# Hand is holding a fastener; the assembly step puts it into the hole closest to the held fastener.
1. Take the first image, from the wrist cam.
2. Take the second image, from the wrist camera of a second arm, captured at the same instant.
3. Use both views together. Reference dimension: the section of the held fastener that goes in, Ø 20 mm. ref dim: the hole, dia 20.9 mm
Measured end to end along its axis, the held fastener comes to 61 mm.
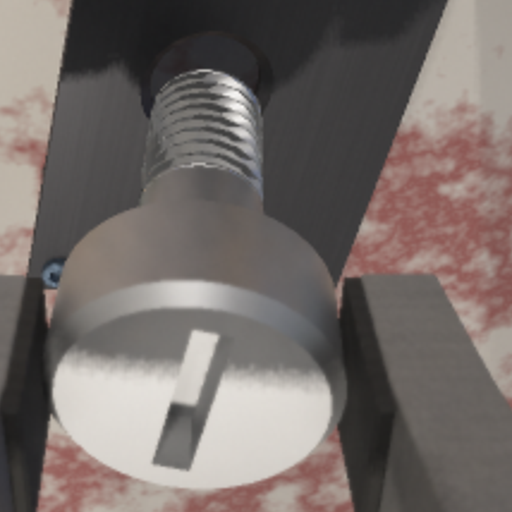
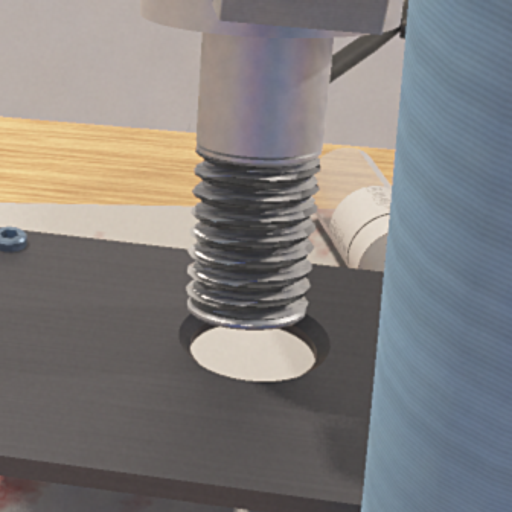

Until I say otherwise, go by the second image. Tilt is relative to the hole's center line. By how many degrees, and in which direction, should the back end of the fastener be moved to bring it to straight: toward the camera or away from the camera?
12°, toward the camera
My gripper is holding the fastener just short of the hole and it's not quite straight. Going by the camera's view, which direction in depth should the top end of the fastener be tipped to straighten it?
Toward the camera
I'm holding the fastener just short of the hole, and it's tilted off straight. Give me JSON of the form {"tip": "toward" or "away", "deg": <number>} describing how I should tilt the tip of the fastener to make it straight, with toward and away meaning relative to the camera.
{"tip": "away", "deg": 12}
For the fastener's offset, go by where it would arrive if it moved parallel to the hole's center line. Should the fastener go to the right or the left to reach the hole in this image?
The right
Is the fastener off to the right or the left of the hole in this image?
The left
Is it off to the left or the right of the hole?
left
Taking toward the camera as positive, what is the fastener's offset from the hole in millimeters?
-0.7 mm
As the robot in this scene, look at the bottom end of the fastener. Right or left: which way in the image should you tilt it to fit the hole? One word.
left
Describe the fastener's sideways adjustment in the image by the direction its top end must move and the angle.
Right, 2°
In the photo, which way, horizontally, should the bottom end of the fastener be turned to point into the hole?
Left
